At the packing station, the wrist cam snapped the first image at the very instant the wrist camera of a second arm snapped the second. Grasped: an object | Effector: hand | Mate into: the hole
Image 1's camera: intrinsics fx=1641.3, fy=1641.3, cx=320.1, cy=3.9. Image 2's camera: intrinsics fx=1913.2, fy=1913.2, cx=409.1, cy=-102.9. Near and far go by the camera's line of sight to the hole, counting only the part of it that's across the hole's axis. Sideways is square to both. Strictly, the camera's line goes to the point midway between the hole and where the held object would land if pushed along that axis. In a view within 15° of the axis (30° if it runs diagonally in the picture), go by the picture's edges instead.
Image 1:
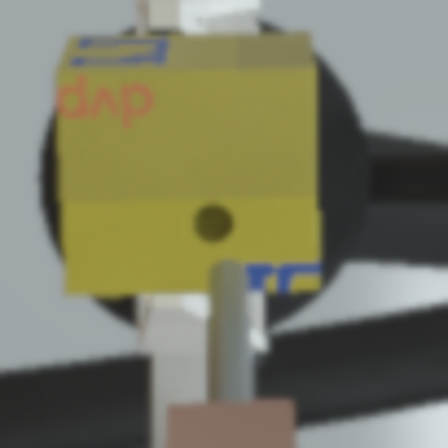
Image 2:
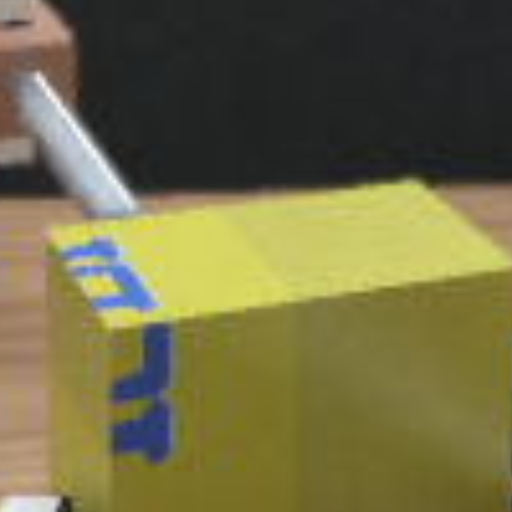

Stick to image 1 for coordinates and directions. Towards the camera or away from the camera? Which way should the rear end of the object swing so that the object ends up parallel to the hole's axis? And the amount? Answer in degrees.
towards, 0.3°
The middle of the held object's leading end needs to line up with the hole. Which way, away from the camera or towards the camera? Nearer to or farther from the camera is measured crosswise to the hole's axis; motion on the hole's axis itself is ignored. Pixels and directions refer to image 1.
away
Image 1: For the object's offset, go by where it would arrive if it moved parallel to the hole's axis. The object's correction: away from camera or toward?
Away from the camera.
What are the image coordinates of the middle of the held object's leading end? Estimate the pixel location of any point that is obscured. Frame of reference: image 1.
(227, 275)
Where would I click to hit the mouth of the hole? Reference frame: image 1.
(213, 223)
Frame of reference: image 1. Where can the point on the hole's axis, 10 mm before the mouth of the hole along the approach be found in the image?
(211, 255)
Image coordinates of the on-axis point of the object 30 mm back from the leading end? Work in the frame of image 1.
(230, 408)
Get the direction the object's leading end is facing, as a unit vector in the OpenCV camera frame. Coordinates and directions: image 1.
[-0.06, -0.24, 0.97]
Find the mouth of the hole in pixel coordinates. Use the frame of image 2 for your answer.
(170, 373)
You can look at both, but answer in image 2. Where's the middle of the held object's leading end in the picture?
(125, 232)
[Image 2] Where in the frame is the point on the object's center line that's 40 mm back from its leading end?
(20, 86)
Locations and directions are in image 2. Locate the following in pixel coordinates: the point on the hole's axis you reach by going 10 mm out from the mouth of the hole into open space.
(134, 319)
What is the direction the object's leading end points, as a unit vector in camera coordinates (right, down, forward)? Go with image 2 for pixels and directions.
[0.40, 0.22, -0.89]
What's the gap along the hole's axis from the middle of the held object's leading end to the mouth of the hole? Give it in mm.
22.7 mm
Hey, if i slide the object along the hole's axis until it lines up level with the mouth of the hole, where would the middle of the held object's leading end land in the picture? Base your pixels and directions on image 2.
(206, 342)
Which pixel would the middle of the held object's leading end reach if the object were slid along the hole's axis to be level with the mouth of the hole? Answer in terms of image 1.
(229, 201)
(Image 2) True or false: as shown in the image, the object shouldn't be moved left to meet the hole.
False
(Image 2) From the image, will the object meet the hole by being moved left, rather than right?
Yes
